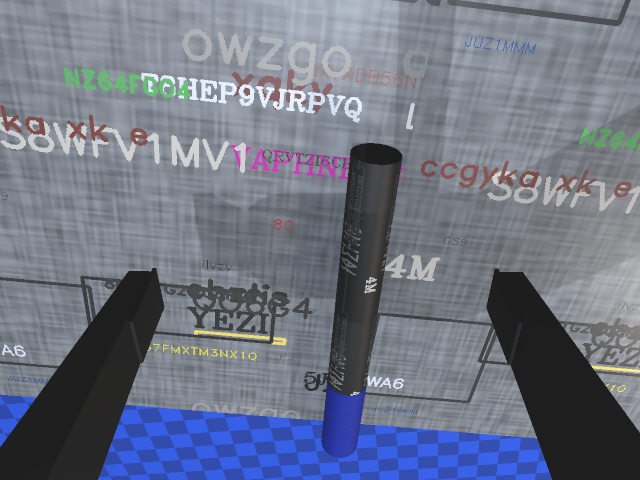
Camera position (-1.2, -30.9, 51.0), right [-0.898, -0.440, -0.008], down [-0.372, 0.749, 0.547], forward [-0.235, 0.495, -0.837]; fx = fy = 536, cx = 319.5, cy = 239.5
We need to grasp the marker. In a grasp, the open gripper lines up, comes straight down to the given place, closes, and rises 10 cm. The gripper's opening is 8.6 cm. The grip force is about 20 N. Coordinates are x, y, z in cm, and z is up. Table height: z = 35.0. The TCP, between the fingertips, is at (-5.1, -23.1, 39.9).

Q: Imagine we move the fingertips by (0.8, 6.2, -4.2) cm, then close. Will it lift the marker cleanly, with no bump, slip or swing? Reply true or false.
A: false

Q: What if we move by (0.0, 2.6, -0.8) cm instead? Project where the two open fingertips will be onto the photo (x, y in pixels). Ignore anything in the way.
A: (141, 333) and (431, 333)

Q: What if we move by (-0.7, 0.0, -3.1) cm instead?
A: (207, 234) and (483, 234)

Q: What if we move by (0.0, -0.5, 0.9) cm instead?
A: (156, 296) and (510, 297)

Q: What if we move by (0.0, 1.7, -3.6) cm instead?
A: (174, 257) and (431, 257)

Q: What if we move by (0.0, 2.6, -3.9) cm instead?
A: (168, 270) and (416, 270)

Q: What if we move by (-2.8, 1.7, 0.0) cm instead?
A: (237, 361) and (535, 362)

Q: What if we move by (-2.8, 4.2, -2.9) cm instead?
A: (222, 347) and (463, 348)

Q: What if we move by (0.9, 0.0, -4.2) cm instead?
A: (168, 197) and (434, 197)
